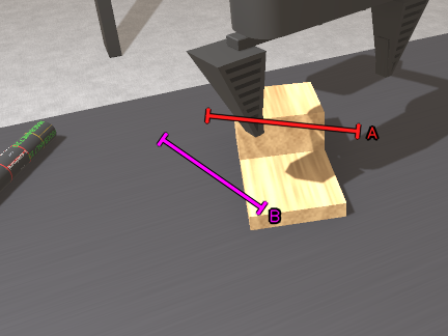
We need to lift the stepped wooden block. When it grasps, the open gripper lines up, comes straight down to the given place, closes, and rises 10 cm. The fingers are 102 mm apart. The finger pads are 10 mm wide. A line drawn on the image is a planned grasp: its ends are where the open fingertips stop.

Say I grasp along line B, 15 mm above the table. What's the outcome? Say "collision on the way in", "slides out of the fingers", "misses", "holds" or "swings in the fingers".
misses
